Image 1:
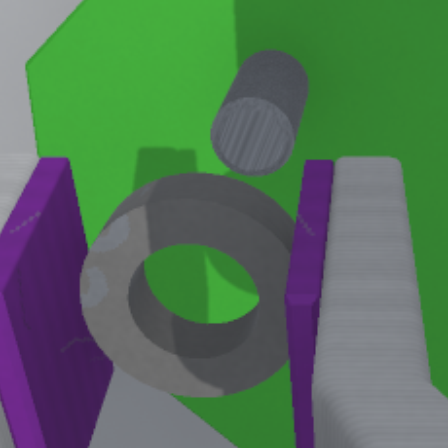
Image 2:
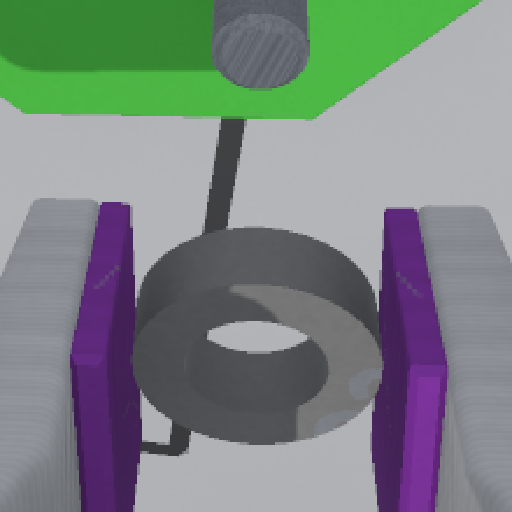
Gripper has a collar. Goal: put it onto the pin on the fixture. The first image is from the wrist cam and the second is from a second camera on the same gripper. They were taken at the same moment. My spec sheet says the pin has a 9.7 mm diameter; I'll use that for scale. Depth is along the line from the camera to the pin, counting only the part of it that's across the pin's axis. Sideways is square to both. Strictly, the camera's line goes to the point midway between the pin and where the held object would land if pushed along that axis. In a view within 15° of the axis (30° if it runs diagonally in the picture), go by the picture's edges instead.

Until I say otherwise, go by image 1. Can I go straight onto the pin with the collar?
Yes. It's lined up and straight, so slide it straight on.
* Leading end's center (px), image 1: (206, 270)
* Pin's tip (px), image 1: (251, 141)
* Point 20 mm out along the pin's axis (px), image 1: (223, 212)
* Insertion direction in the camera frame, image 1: [-0.01, -0.43, 0.90]
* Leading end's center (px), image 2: (255, 308)
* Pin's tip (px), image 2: (260, 60)
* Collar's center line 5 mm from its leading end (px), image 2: (255, 360)
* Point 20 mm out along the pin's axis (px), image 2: (260, 204)
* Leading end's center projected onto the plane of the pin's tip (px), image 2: (256, 57)
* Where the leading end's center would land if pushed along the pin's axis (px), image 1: (254, 143)
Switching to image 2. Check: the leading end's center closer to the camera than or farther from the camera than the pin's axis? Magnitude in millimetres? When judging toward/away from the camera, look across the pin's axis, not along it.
Closer, 0.3 mm
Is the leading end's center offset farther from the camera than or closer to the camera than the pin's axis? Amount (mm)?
Closer, 0.3 mm
